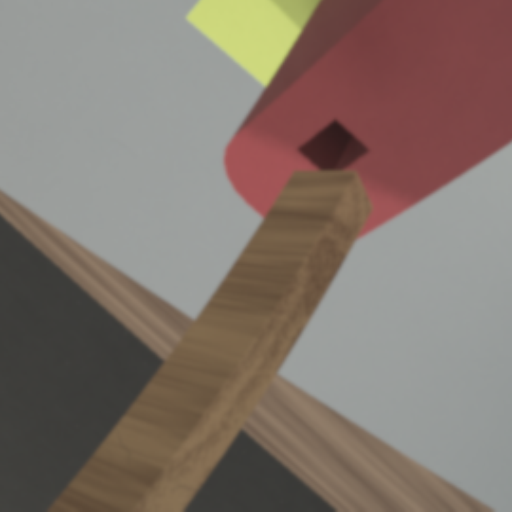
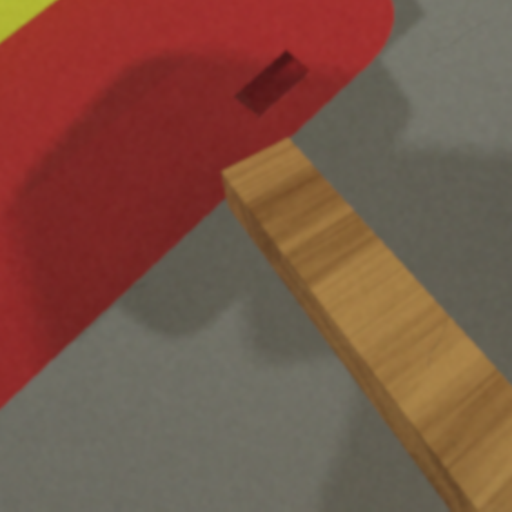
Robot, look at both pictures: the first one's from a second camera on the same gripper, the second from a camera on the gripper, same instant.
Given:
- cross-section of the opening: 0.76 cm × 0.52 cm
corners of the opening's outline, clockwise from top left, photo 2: (233, 97), (286, 50), (310, 72), (260, 117)
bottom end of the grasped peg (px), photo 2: (258, 171)
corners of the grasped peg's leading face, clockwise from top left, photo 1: (294, 170), (356, 170), (373, 208), (312, 206)
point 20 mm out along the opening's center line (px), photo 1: (254, 284)
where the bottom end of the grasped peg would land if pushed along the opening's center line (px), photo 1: (366, 125)

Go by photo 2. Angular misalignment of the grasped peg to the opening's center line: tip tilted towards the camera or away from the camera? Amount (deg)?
1 degree away

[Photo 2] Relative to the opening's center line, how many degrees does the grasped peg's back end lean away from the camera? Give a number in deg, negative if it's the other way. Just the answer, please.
-1

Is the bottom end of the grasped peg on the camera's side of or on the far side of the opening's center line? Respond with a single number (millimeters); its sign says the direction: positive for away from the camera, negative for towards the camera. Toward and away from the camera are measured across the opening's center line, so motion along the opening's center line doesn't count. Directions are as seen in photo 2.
+1.3
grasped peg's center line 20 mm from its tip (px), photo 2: (348, 282)
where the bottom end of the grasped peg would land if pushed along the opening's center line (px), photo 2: (229, 123)

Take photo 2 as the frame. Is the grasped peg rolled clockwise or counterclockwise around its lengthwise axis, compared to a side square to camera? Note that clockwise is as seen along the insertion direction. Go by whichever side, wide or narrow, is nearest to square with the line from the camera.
clockwise

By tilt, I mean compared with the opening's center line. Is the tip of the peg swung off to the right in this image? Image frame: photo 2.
No.

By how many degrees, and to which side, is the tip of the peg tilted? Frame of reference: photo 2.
5° to the left
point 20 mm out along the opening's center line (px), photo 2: (343, 182)
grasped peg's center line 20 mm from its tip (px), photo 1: (233, 349)
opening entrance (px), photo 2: (273, 84)

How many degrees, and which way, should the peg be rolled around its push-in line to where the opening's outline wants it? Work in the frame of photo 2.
29° counterclockwise.

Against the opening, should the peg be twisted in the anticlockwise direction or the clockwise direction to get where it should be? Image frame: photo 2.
anticlockwise
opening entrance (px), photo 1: (332, 150)
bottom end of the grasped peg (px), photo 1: (333, 189)
